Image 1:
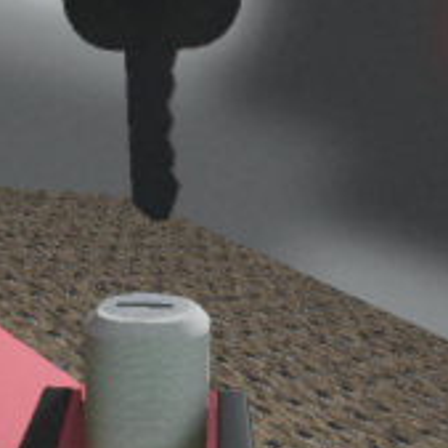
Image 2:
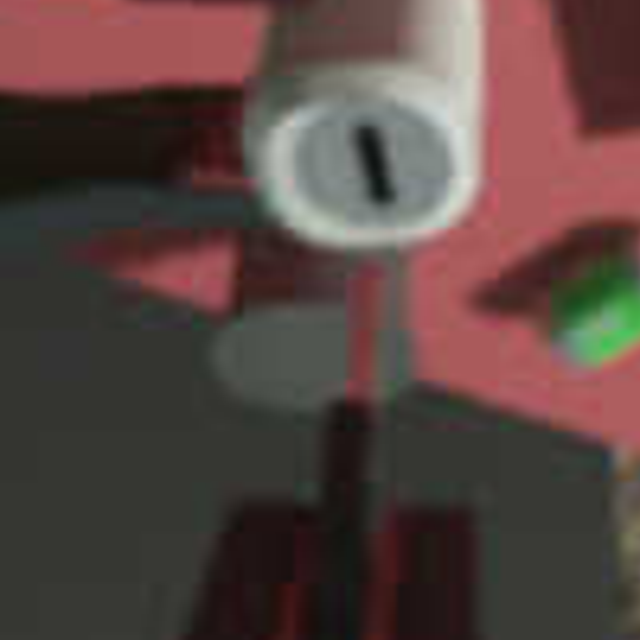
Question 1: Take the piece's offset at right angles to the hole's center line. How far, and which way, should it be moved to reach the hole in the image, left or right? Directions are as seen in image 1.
2.5 mm left

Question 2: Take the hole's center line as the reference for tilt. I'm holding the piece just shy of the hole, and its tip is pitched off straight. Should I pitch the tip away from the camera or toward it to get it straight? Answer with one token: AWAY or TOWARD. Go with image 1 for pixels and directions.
AWAY

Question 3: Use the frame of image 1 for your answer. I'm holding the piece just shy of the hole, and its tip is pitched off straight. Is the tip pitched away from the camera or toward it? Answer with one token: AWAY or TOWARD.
TOWARD

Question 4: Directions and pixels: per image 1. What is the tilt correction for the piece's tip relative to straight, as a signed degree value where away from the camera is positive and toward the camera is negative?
+3°

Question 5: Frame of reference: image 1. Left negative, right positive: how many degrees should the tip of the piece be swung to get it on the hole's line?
-3°
